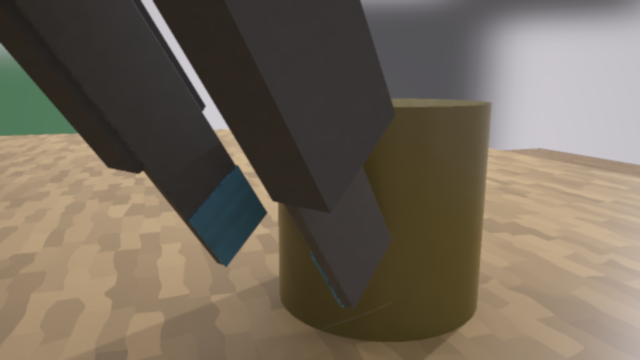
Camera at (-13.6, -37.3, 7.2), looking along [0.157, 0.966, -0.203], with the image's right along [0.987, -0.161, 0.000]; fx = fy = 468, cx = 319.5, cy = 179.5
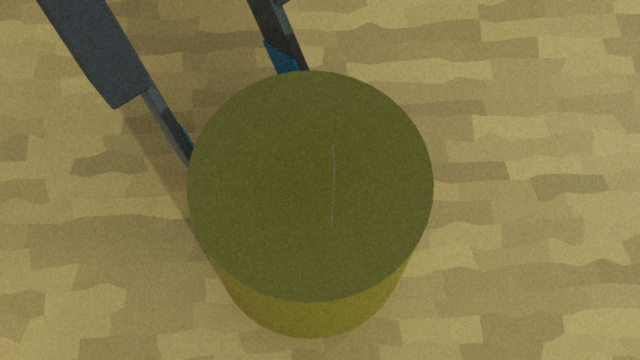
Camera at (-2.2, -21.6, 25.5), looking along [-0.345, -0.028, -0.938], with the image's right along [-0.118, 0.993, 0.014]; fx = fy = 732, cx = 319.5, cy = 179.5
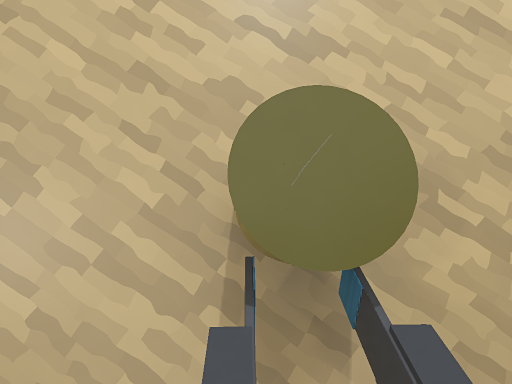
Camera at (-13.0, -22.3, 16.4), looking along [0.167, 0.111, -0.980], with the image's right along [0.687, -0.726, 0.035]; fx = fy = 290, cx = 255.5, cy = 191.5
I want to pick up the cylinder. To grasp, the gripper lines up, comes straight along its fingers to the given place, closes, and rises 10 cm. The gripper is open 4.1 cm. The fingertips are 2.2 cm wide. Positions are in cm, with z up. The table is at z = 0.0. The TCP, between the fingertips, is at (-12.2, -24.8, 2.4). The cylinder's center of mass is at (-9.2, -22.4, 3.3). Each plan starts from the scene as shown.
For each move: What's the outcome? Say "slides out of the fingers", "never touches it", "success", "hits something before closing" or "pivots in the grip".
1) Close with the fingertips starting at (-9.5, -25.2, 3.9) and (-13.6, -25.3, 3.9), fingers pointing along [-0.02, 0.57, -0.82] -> hits something before closing
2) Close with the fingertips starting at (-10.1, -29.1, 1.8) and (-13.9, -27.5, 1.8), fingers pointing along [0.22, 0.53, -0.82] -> never touches it
